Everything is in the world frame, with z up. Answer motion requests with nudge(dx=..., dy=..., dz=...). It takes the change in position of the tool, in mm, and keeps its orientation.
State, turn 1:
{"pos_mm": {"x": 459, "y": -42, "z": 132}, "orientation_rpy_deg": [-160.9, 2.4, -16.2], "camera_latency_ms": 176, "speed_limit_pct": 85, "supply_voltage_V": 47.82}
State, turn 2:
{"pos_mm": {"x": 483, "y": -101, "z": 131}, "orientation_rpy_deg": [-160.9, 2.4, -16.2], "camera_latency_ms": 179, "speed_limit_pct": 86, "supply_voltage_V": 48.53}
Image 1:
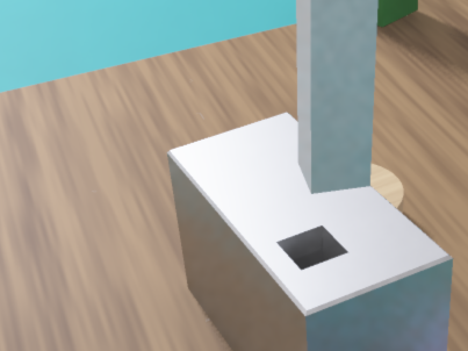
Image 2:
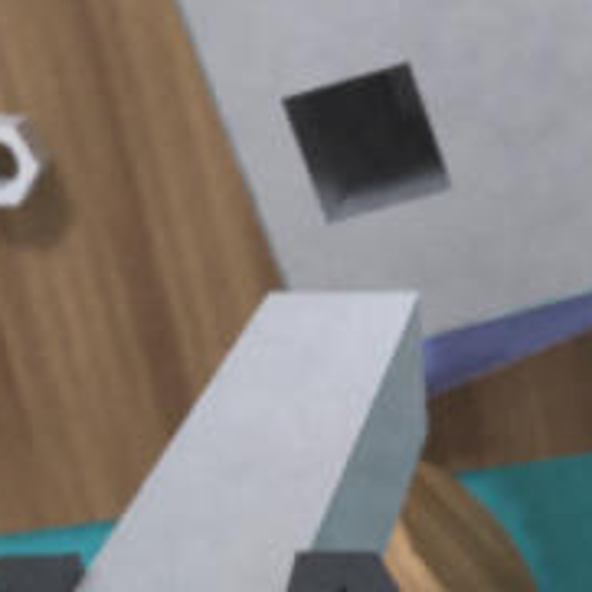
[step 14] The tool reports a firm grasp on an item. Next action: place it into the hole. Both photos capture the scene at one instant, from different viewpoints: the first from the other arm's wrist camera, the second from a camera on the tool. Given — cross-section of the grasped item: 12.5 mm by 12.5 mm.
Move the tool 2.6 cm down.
nudge(dx=0, dy=0, dz=-26)
